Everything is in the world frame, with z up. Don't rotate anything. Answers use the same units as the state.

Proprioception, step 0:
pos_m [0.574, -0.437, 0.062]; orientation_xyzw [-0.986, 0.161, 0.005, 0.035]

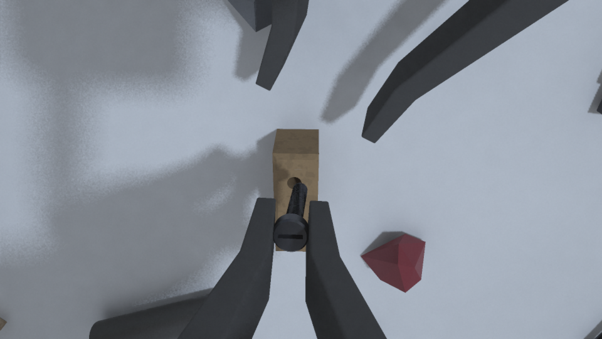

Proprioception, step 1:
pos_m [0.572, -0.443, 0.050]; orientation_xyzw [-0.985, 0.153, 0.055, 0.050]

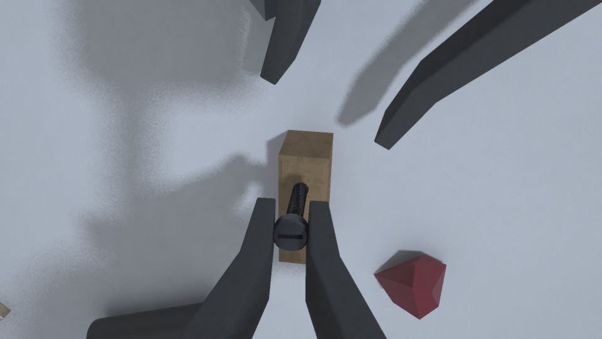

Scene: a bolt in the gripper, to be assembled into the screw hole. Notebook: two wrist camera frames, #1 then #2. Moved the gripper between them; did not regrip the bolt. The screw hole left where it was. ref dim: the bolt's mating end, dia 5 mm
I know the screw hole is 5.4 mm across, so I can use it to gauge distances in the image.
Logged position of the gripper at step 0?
[0.574, -0.437, 0.062]
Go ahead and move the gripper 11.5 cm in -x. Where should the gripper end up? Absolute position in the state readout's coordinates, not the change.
[0.457, -0.443, 0.050]
